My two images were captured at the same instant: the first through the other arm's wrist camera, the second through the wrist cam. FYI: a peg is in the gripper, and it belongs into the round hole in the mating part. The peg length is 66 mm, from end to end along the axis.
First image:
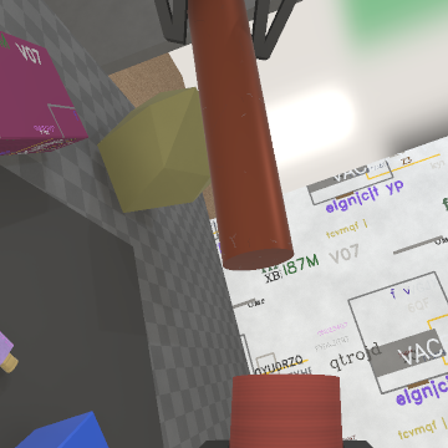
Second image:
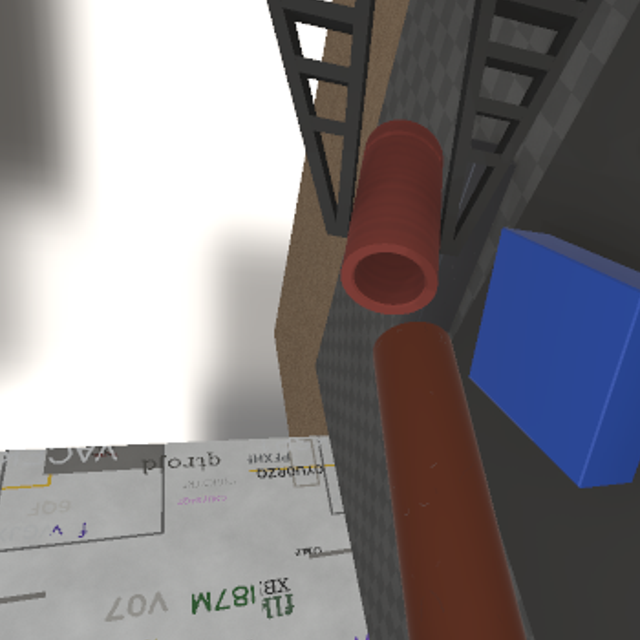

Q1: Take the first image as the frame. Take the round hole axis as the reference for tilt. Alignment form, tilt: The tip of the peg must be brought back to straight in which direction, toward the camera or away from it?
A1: The tip must be brought back 5° toward the camera.
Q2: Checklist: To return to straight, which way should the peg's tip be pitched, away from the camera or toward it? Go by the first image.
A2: The tip should be pitched 5° toward the camera.
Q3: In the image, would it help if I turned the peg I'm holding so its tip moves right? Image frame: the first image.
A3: No
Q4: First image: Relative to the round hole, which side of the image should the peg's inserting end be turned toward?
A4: Left
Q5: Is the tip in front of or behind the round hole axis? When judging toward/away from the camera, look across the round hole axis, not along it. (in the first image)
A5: in front
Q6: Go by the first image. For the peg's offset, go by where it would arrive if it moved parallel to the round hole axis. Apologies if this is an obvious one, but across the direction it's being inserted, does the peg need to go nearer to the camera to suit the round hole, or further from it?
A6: further
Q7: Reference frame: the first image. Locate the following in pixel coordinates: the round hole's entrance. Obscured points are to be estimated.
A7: (286, 377)
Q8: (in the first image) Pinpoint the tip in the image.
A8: (258, 260)
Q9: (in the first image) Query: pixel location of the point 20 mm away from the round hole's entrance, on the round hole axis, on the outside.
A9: (286, 251)
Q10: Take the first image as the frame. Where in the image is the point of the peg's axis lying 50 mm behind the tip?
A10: (217, 11)
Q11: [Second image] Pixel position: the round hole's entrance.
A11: (389, 281)
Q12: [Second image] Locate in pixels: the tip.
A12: (412, 350)
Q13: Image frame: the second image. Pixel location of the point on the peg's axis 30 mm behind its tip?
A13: (450, 552)
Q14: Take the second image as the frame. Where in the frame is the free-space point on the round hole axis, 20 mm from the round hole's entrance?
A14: (378, 380)
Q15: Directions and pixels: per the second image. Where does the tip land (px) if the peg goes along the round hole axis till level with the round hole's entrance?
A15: (419, 267)
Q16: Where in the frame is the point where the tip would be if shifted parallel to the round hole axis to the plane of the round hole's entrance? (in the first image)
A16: (255, 375)
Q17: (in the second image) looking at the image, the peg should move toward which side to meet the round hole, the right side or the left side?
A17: the left side
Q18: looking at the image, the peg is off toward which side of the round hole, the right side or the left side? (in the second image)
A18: the right side
